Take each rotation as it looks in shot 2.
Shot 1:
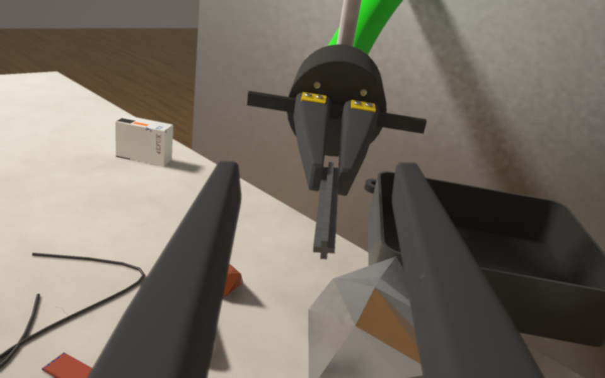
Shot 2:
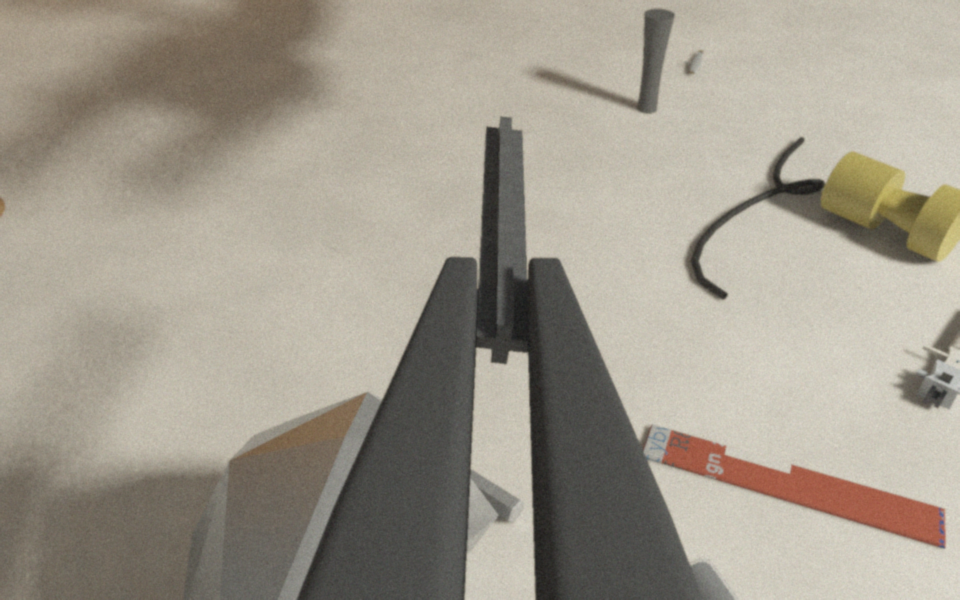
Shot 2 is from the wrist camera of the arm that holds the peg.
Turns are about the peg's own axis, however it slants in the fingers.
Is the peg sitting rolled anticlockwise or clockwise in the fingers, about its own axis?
clockwise
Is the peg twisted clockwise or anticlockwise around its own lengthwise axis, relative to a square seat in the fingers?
clockwise
